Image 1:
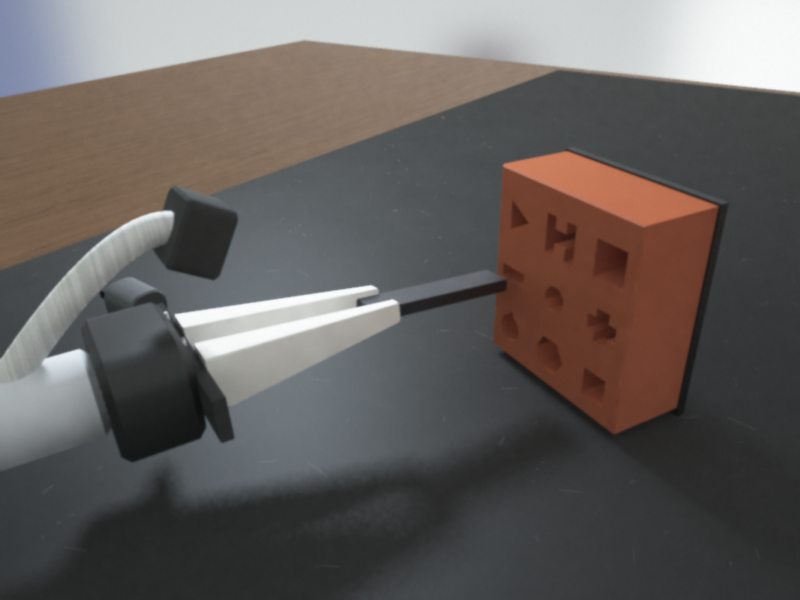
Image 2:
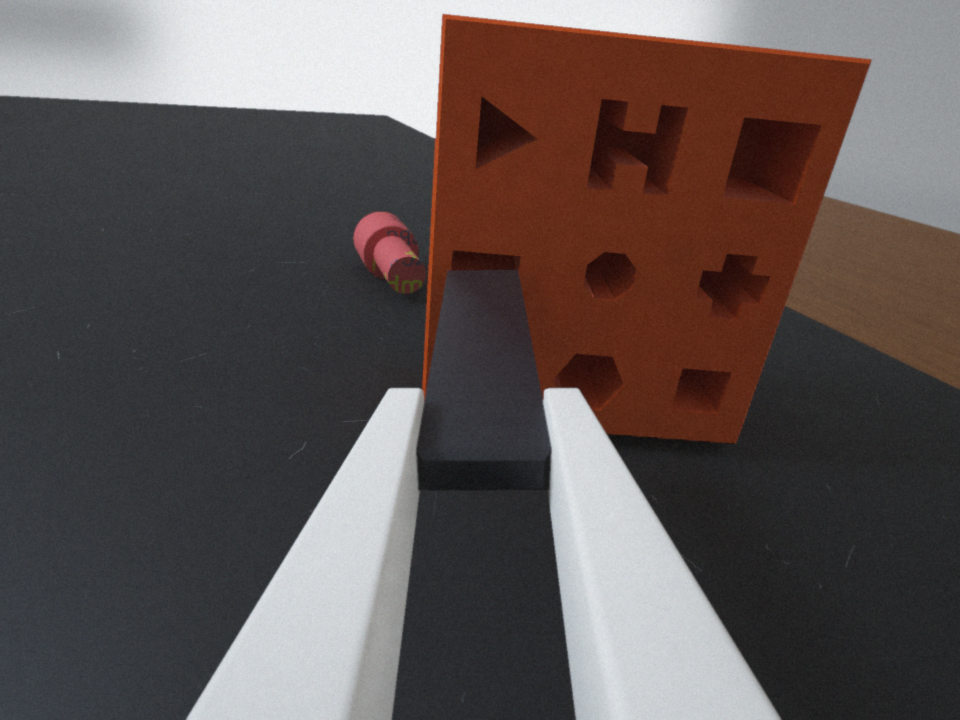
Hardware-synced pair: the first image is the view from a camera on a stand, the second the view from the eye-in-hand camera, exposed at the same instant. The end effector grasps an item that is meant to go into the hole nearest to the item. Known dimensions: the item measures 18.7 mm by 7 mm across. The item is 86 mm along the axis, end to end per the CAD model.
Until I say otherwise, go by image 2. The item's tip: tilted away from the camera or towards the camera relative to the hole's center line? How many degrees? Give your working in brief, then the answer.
Tip at (482, 281)
50 mm back along its center line: (483, 362)
If it were straight, that would be at (482, 371)
The difference has a component of 9.4 px towards the camera
At about 4.53 px/mm, that's 9.4 / 4.53 = 2.1 mm
Its back end leans asin(2.1 / 50) = 2° that way, so its tip points away from the camera
=> away, 2°

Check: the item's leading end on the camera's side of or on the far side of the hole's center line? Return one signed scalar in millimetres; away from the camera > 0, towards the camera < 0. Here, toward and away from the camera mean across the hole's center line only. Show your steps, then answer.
Image 2: tip at (482, 281), hole at (485, 266)
Image 1: tip at (498, 279), hole at (513, 274)
Let g be the gap along the axis, d the offset away from image 2's camera, and s the offset to the right in image 2
s ≈ -0.7 mm
In image 2 it looks 4.1 mm out along the axis: 0.32 g + 0.95 d + 0.01 s = 4.1
In image 1 it looks 9.0 mm out along the axis: 0.83 g + 0.25 d - 0.51 s = 9.0
Solving: g = 10.1 mm, d = 0.9 mm
=> 0.9

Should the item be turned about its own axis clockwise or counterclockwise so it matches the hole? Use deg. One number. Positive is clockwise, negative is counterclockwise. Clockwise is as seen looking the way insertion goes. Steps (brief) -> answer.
Across its tip, its midline runs from (452, 281) to (513, 281)
Matched to the hole, that would run from (452, 278) to (513, 284)
So it's rolled about 5° counterclockwise
=> 5

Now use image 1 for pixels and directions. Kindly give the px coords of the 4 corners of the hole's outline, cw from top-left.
(503, 262), (524, 275), (523, 287), (502, 274)

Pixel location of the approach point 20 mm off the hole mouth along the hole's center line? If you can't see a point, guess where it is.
(484, 282)

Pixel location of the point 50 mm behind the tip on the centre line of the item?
(422, 297)

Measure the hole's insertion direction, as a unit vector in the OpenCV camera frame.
[0.87, -0.25, 0.42]

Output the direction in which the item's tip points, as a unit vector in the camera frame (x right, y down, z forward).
[0.88, -0.21, 0.44]

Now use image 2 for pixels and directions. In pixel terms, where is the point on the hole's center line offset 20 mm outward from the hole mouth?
(485, 291)

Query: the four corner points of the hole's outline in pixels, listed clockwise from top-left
(452, 250), (520, 256), (517, 281), (450, 275)

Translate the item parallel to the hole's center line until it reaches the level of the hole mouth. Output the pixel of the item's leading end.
(482, 268)

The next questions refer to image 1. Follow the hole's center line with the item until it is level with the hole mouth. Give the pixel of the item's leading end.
(512, 275)
